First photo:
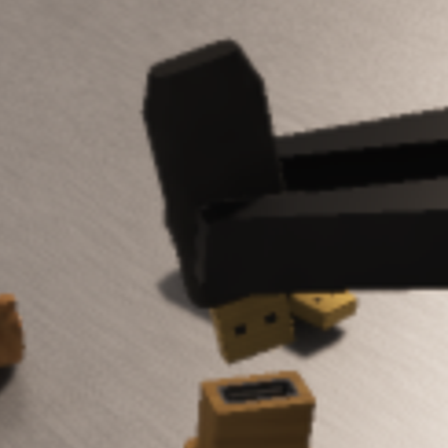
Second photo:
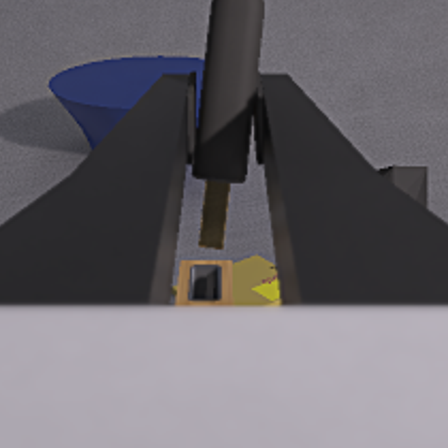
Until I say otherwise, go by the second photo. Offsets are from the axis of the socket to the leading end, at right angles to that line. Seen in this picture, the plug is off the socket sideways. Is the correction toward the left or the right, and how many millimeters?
Toward the left, 1 mm
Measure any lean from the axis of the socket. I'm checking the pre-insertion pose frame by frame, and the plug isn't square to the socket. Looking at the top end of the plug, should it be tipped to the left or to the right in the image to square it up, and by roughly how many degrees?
To the left, about 7°
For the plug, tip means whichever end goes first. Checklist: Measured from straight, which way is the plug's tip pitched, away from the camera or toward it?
The tip is pitched 15° toward the camera.
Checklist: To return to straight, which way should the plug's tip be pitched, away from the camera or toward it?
The tip should be pitched 15° away from the camera.
